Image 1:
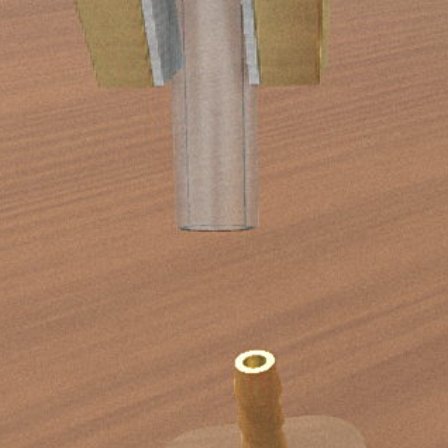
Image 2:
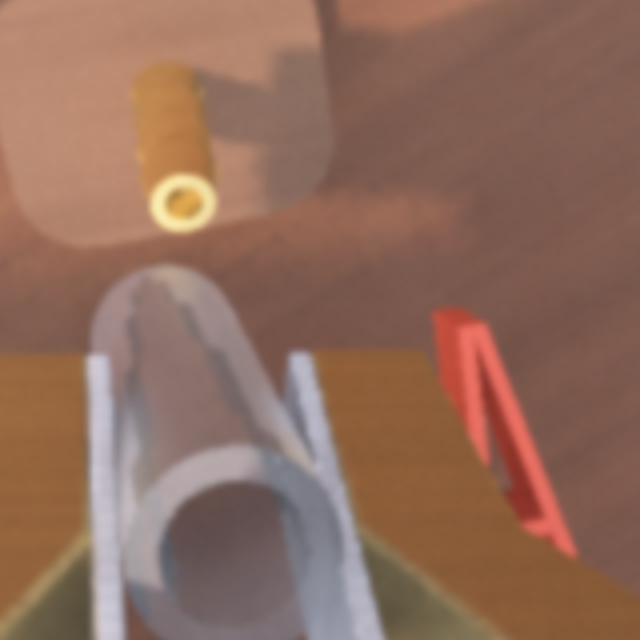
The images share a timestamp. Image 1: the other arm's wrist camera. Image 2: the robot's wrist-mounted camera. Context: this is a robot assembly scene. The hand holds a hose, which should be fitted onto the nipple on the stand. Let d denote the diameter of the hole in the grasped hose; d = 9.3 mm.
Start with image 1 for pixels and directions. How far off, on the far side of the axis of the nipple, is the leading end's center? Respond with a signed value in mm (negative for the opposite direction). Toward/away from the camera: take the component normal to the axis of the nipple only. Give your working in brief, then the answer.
Image 1: leading end at (217, 228), nipple at (254, 361)
Image 2: leading end at (163, 336), nipple at (183, 203)
Let g be the gap along the axis, d the offset away from image 1's camera, and s the offset to the right in image 1
s ≈ -3.6 mm
In image 1 it looks 22.4 mm out along the axis: 0.83 g + 0.56 d + 0.01 s = 22.4
In image 2 it looks 11.8 mm out along the axis: 0.52 g - 0.85 d - 0.06 s = 11.8
Solving: g = 25.6 mm, d = 2.1 mm
=> 2.1
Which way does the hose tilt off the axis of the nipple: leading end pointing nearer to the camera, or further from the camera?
nearer
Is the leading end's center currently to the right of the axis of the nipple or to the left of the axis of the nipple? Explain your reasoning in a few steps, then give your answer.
Leading end at (217, 228), nipple at (254, 361)
Gap along the axis ≈ 25.6 mm
Pushed straight on, it lands at (233, 357)
Its miss has a component of 20.3 px to the left
Scale that way ≈ 5.61 px/mm
Offset = 20.3 / 5.61 = 3.6 mm
=> left
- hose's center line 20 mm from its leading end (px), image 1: (214, 102)
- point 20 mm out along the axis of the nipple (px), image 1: (243, 261)
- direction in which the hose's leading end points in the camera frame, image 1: [0.00, 0.98, 0.20]
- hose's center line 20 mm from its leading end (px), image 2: (187, 407)
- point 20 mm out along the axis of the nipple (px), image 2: (200, 309)
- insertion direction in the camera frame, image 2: [-0.09, -0.44, 0.89]
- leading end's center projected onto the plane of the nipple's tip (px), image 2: (147, 195)
